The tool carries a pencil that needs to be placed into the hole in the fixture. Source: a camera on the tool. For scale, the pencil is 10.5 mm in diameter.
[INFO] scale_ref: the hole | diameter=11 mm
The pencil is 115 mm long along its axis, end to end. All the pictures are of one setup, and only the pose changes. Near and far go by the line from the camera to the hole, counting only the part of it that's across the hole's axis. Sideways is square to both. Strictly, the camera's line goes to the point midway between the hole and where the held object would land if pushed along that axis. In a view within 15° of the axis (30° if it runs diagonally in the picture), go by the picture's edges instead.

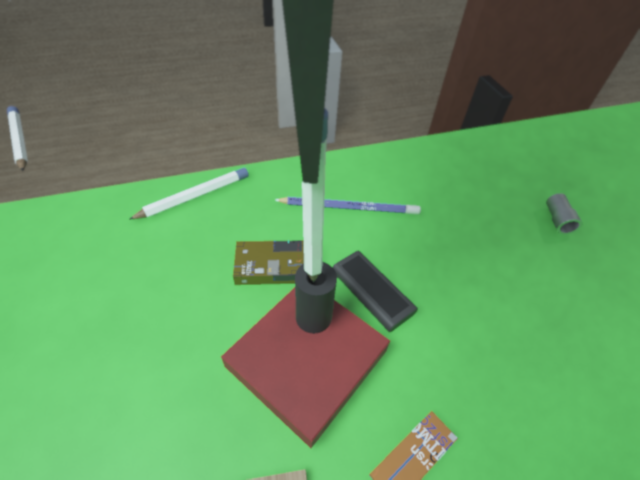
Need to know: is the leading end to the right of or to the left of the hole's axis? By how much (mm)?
Left, 1.4 mm
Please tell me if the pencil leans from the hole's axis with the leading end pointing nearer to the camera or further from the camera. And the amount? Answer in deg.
Further, 2.4°
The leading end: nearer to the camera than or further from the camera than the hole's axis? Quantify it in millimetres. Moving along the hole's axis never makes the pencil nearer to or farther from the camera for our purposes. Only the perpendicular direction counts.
Nearer, 3.9 mm
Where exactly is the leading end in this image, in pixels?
(313,281)
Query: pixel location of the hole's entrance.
(316,277)

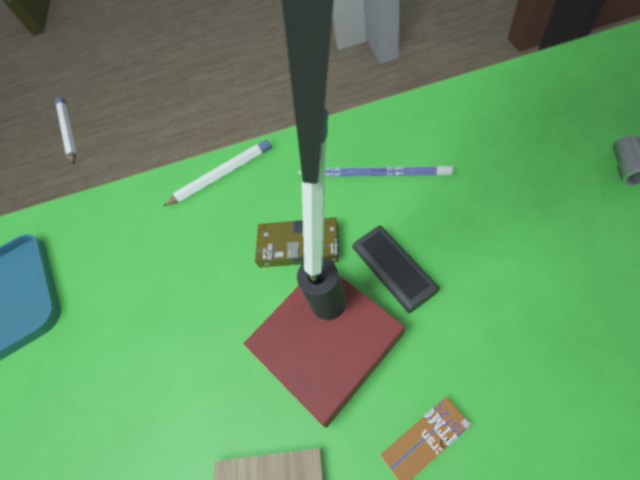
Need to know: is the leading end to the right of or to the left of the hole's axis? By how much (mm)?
Left, 3.3 mm
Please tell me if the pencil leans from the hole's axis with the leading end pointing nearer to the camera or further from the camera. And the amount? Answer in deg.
Nearer, 4.5°
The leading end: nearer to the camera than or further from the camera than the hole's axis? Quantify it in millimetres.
Nearer, 3.2 mm
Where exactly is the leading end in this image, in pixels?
(313,281)
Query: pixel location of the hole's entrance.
(317,275)

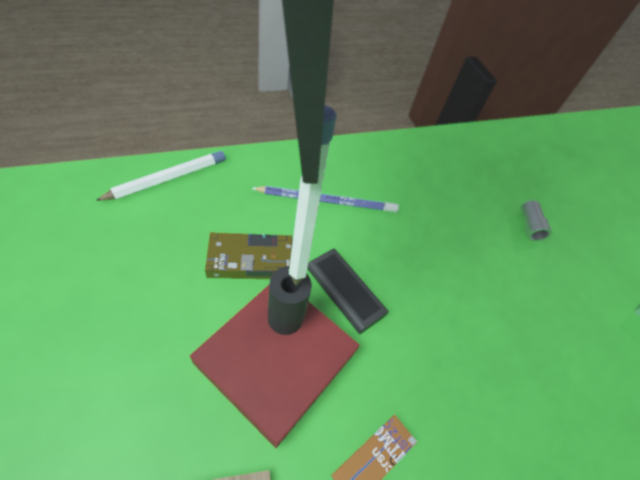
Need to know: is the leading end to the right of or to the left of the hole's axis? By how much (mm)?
Right, 3.1 mm
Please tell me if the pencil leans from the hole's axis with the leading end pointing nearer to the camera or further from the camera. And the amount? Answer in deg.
Nearer, 4.3°
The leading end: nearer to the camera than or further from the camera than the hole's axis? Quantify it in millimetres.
Nearer, 1.9 mm
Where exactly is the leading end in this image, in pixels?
(296,285)
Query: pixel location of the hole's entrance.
(290,284)

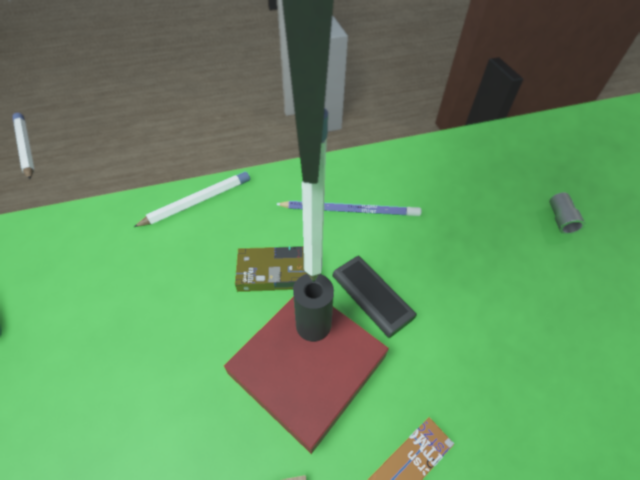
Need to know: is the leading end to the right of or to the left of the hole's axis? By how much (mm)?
0.0 mm
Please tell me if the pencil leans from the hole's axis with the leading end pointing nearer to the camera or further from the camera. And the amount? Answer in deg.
0.0°
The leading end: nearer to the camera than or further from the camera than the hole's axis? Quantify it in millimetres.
0.0 mm
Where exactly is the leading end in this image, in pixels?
(313,281)
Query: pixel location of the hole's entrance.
(313,290)

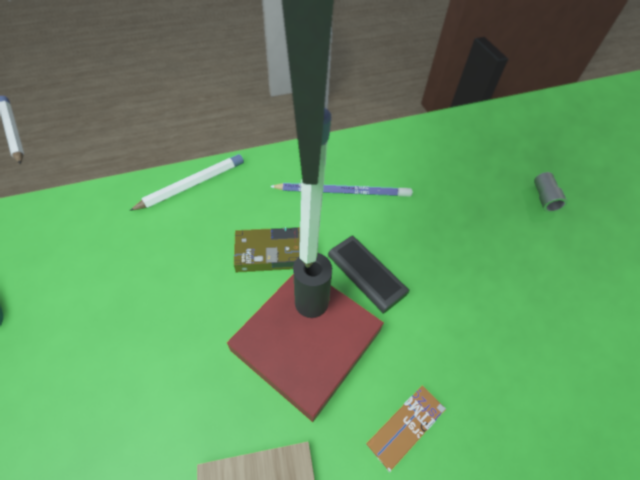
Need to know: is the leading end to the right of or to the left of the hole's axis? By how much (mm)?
Left, 3.2 mm
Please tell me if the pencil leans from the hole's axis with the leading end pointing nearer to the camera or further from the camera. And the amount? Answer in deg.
Further, 2.8°
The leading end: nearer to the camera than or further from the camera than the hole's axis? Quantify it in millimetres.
Nearer, 6.3 mm
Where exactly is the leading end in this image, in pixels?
(307,267)
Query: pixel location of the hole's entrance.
(312,268)

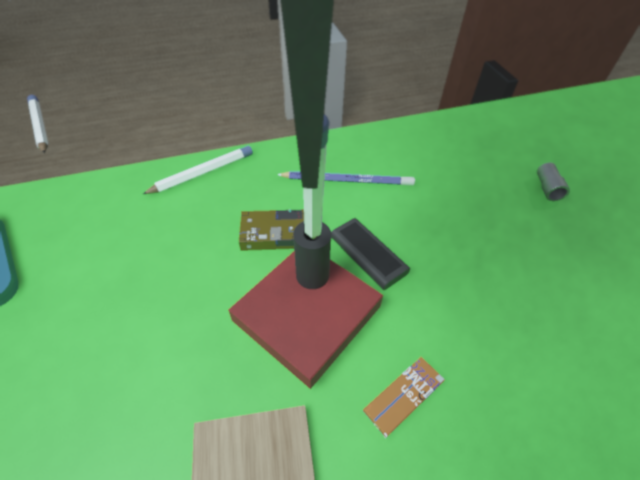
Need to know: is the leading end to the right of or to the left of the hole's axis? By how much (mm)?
Right, 0.6 mm
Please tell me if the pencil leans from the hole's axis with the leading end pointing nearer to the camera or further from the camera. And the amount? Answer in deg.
Further, 18.4°
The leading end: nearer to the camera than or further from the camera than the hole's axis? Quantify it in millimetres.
Nearer, 9.7 mm
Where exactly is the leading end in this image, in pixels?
(313,238)
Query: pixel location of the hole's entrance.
(312,233)

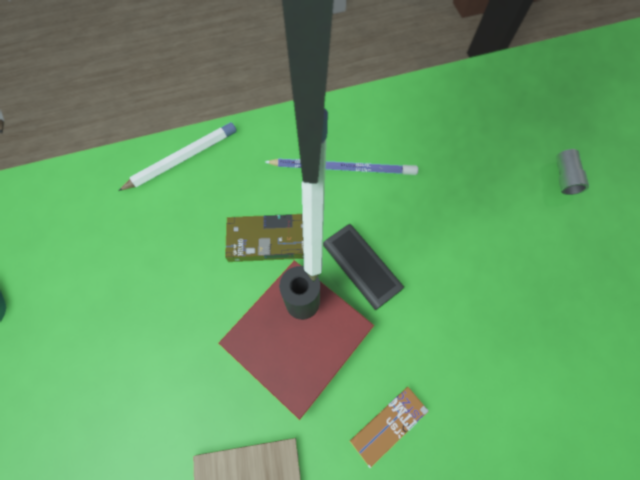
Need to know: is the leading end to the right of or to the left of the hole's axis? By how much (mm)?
Right, 8.8 mm
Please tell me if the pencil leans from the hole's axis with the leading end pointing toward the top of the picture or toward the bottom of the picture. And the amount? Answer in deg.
Down, 16.1°
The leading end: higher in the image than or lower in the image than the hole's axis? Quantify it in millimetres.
Lower, 0.6 mm
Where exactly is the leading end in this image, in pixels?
(313,281)
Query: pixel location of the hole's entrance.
(299,285)

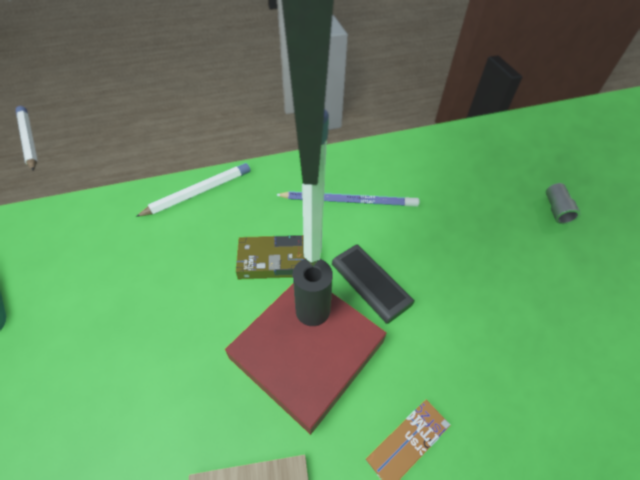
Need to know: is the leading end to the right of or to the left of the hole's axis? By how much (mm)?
0.0 mm
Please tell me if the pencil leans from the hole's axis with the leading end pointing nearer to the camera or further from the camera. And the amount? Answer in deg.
Further, 6.0°
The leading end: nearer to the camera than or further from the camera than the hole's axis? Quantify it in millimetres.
0.0 mm
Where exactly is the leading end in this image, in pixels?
(312,265)
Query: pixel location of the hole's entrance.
(312,273)
